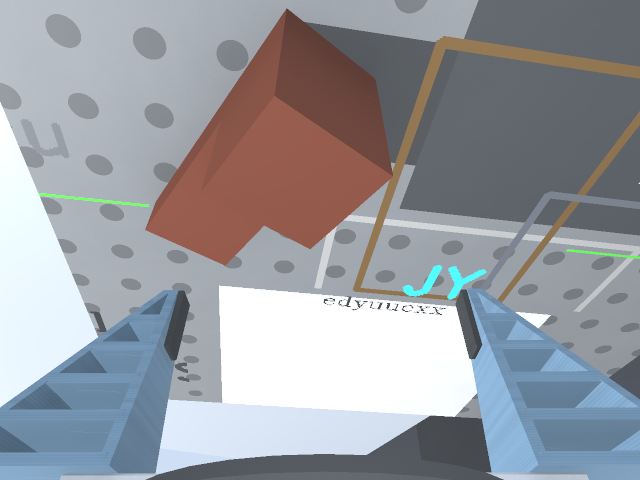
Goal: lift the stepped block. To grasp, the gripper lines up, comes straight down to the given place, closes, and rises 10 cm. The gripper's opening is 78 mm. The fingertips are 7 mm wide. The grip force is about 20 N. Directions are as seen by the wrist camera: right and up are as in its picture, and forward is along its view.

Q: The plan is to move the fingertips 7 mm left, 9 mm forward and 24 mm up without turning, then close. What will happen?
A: It slips out as the fingers close.

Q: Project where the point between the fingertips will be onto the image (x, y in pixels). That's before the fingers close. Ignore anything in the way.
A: [300, 215]

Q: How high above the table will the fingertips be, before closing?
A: 45 mm

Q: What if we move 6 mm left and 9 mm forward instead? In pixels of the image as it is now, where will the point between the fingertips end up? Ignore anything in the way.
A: [303, 292]

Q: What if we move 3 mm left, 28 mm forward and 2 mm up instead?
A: [313, 280]

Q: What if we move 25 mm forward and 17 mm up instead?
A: [322, 238]

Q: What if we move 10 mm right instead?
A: [358, 296]

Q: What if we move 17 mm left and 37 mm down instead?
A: [262, 425]

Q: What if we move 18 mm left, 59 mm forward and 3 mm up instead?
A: [279, 272]

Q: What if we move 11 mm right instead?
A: [362, 296]
